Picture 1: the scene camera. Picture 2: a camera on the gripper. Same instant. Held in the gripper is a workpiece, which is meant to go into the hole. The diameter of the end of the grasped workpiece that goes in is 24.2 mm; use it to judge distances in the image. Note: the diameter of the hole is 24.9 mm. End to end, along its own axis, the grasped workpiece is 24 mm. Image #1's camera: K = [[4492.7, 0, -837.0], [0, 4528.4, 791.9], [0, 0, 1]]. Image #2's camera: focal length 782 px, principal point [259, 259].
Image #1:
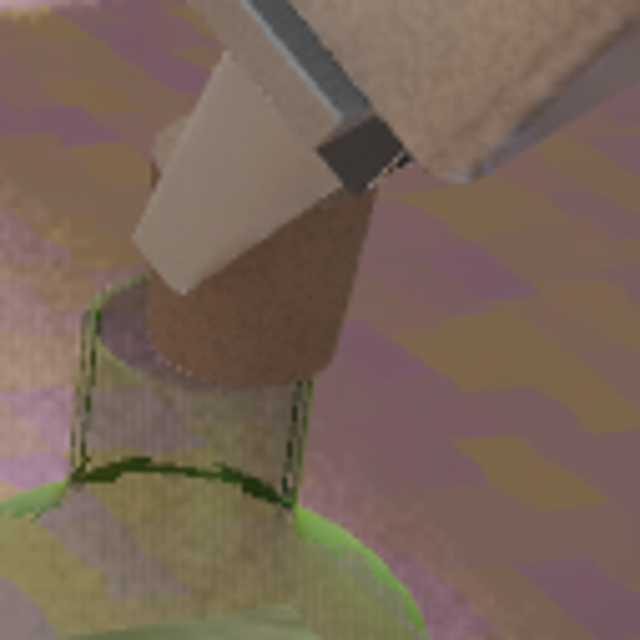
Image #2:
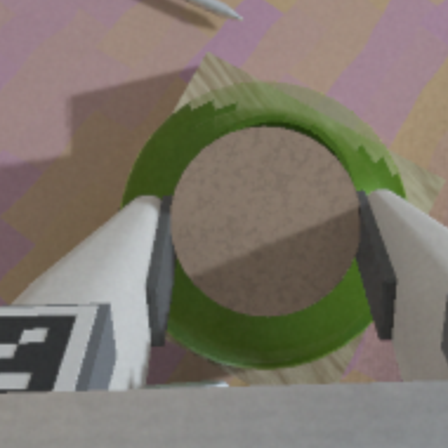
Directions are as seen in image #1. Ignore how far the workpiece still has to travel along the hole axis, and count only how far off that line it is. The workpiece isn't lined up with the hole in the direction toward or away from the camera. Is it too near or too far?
Too near
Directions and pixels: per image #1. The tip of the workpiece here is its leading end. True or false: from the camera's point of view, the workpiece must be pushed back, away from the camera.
True
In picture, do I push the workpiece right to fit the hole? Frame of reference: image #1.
No
